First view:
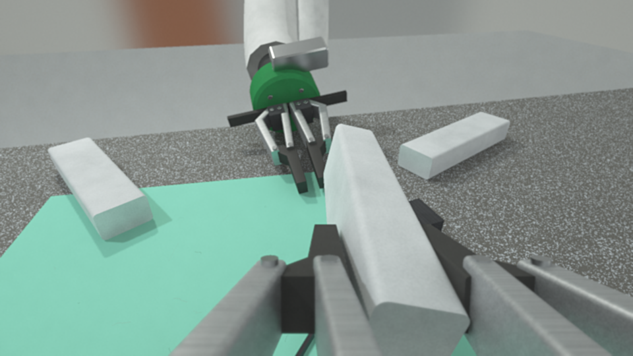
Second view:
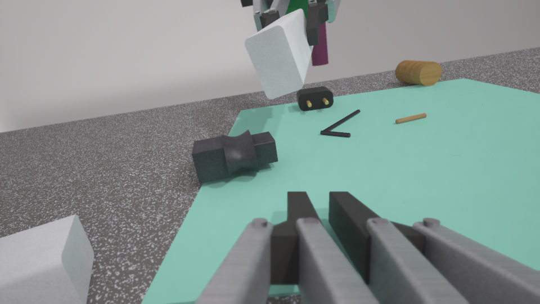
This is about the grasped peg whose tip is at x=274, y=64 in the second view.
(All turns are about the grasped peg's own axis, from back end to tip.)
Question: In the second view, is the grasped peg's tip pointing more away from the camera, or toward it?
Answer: toward
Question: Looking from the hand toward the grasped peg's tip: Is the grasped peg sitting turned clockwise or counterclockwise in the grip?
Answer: clockwise
